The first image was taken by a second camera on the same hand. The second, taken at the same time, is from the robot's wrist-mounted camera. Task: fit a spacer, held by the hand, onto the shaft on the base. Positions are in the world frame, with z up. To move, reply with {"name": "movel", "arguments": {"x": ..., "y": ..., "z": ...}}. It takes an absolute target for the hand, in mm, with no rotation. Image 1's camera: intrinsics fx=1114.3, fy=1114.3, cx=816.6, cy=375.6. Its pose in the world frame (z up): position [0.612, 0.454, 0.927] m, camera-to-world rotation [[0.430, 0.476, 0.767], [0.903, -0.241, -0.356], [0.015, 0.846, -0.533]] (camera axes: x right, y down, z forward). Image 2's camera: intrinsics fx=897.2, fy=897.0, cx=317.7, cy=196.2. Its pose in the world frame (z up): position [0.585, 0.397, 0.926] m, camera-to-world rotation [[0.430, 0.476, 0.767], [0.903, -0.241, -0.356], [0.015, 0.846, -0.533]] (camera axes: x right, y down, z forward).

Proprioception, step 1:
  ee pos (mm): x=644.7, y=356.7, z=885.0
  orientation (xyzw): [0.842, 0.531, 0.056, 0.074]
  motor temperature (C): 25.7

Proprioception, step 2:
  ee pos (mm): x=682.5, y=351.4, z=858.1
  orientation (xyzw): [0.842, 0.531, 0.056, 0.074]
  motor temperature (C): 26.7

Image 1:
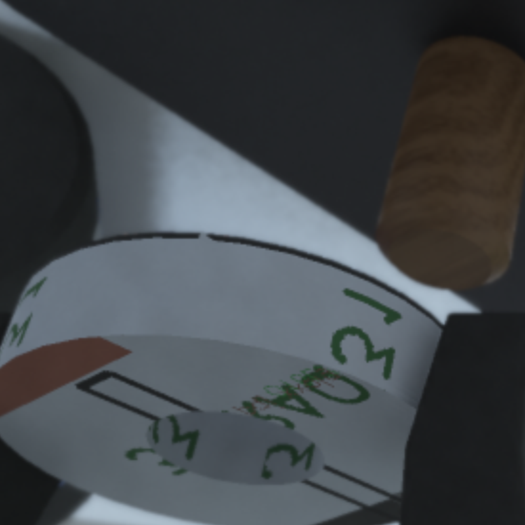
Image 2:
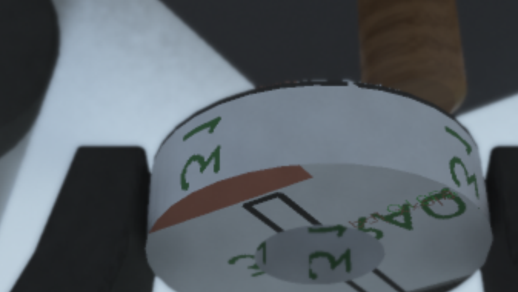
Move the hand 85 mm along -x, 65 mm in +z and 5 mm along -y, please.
{"name": "movel", "arguments": {"x": 597.5, "y": 346.4, "z": 923.1}}

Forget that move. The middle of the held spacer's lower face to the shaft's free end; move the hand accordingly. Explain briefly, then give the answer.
Now at x=682.5, y=351.4, z=858.1
Move by x=11.9, y=12.0, z=-18.0
x: 682.5 + 11.9 = 694.4
y: 351.4 + 12.0 = 363.4
z: 858.1 - 18.0 = 840.1
=> {"name": "movel", "arguments": {"x": 694.4, "y": 363.4, "z": 840.1}}

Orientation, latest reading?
[0.842, 0.531, 0.056, 0.074]
